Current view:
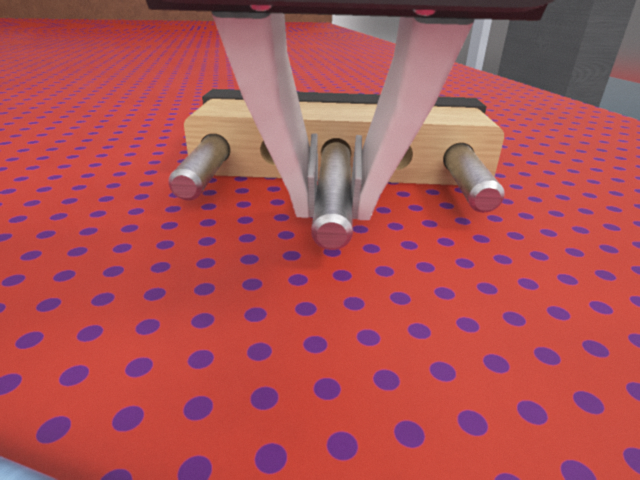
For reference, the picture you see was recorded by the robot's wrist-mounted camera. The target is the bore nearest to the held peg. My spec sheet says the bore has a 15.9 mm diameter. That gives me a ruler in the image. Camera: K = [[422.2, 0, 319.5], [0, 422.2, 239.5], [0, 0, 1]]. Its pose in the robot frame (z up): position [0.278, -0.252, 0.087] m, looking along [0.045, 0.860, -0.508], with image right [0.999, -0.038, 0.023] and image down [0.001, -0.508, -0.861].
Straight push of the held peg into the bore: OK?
Yes. It's lined up and straight, so slide it straight in.

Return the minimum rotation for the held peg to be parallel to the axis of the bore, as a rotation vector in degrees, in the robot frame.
[0, 0, 0]

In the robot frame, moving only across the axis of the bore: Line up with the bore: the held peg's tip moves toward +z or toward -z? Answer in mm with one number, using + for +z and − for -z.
0.0

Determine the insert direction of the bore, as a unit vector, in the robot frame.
[0.09, 1.00, 0.00]

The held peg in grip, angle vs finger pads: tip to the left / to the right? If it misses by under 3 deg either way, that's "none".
none

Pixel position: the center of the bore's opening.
[336, 153]

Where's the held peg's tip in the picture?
[336, 155]

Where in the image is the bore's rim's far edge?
[335, 167]

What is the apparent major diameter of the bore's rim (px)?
31 px

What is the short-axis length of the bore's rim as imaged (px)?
30 px

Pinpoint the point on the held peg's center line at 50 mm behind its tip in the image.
[333, 196]

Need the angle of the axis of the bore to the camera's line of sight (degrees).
19 deg

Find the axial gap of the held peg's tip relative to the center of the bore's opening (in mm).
3.1 mm

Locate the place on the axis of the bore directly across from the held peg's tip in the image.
[335, 155]

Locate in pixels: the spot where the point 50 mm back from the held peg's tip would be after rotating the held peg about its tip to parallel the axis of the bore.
[334, 196]

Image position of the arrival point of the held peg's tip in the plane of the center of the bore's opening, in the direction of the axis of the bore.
[336, 153]
